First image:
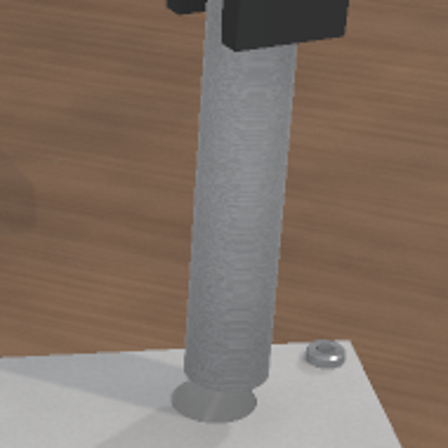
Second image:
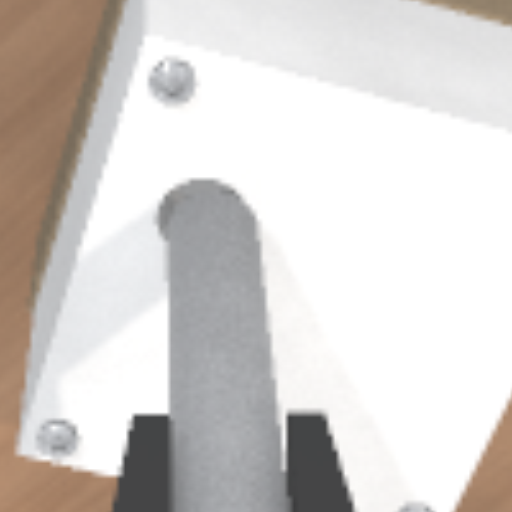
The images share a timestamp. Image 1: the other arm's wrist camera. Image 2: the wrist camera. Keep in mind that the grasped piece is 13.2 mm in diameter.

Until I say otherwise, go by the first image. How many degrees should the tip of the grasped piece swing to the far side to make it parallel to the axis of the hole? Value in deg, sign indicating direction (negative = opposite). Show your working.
If it were straight, the grasped piece would be seen about 59° from end-on
It's seen about 60° from end-on
Its rear end leans 60 - 59 = 1° to the far side, so its tip points to the near side
So: 1

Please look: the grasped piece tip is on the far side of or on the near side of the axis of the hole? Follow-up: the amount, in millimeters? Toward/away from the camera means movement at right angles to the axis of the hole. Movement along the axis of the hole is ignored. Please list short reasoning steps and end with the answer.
The first image: tip at (226, 370), hole at (213, 399)
The second image: tip at (212, 231), hole at (202, 218)
Let g be the gap along the axis, d the offset away from the first image's camera, and s the offset to the right in the first image
s ≈ 1.7 mm
In the first image it looks 4.6 mm out along the axis: 0.85 g + 0.53 d = 4.6
In the second image it looks 1.4 mm across the axis (right is positive): -0.87 d + 0.5 s = 1.4
Solving: g = 5.8 mm, d = -0.6 mm
So: Near side, 0.6 mm

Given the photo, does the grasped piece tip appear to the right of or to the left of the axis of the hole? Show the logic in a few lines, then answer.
Tip at (226, 370), hole at (213, 399)
Gap along the axis ≈ 5.8 mm
Pushed straight in, it lands at (224, 402)
Its miss has a component of 11.1 px right
Scale that way ≈ 6.43 px/mm
Offset = 11.1 / 6.43 = 1.7 mm
So: Right
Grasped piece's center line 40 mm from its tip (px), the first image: (244, 129)
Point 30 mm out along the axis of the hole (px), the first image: (222, 225)
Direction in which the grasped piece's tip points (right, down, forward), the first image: [-0.07, 0.93, 0.36]
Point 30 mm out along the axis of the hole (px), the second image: (206, 332)
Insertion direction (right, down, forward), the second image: [0.01, -0.52, 0.85]
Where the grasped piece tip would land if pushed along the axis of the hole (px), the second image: (211, 211)

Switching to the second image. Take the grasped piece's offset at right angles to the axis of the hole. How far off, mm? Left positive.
-1.4 mm

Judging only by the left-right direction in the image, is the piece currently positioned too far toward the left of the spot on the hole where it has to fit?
No

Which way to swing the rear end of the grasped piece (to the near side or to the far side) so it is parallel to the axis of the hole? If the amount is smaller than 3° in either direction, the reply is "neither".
neither

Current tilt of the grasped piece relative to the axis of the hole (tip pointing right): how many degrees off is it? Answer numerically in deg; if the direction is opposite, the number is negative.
0

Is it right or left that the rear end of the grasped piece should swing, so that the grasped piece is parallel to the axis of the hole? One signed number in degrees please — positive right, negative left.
0
